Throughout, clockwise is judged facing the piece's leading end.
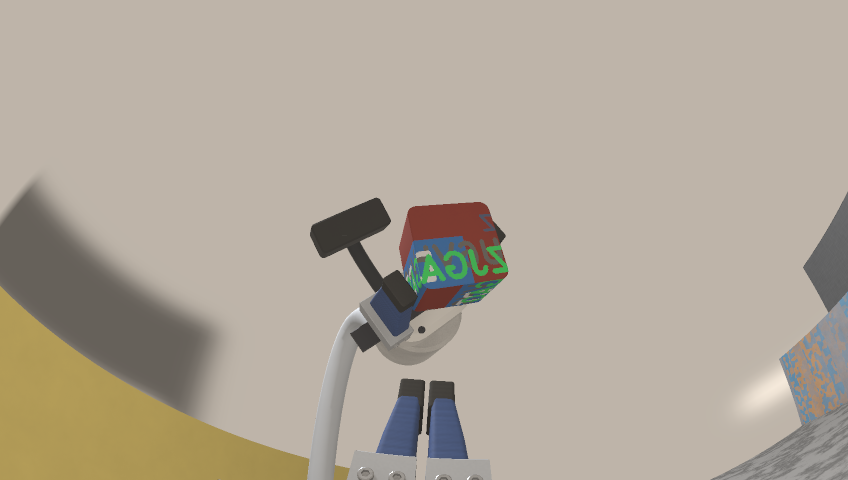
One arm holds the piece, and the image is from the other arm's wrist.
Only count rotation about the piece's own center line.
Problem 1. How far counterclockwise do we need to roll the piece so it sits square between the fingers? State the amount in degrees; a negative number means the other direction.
26
